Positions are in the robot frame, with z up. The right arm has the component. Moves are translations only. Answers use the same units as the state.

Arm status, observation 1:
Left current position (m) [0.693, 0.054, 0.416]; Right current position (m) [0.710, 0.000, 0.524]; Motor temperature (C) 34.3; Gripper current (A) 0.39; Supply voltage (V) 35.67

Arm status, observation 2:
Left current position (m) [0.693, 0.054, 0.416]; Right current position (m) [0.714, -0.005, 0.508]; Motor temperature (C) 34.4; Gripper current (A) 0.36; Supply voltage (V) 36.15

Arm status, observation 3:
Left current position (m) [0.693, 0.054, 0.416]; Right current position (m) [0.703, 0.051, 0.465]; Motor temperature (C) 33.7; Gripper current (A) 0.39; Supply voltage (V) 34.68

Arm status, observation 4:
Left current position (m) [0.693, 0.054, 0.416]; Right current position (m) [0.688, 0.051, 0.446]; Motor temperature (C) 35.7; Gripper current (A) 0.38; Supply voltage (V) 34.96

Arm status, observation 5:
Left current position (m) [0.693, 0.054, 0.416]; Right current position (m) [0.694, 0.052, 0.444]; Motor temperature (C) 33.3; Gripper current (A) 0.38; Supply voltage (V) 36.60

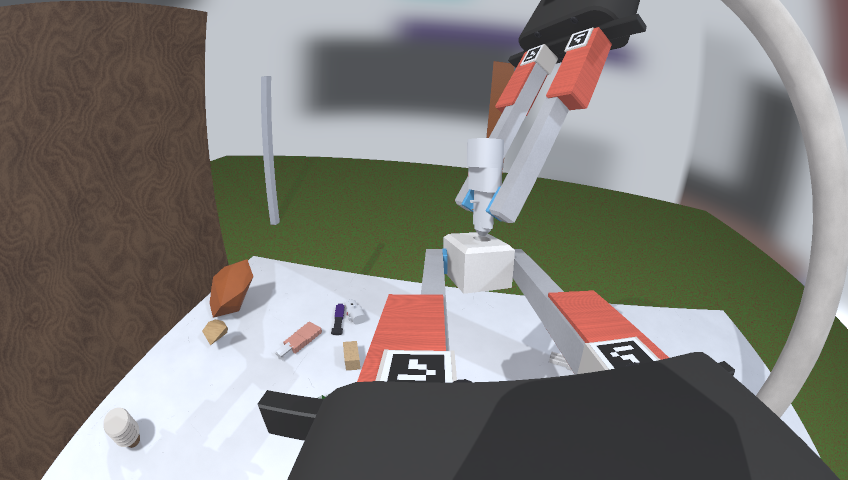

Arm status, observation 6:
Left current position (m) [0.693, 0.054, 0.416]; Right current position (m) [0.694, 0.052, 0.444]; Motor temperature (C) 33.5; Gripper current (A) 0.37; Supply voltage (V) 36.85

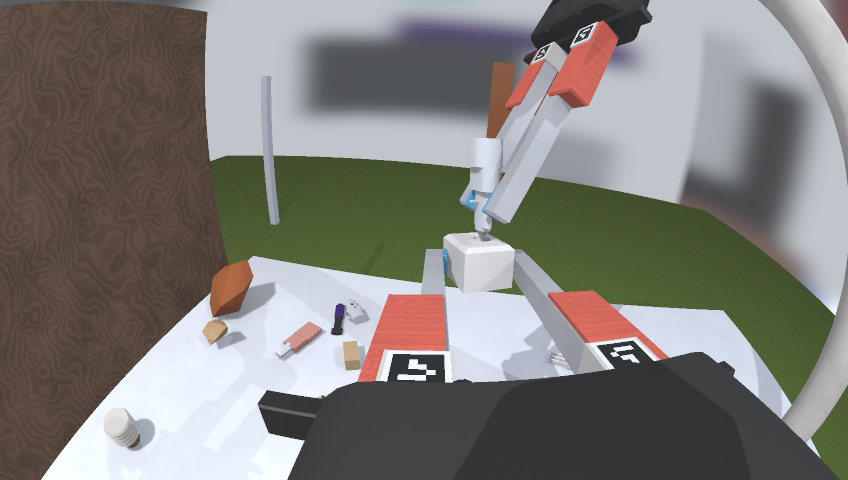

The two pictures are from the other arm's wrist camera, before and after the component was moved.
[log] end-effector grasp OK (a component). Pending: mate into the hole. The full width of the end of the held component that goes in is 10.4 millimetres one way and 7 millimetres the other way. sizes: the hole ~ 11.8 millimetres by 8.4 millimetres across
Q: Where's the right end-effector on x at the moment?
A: 0.694
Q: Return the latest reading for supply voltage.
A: 36.85 V
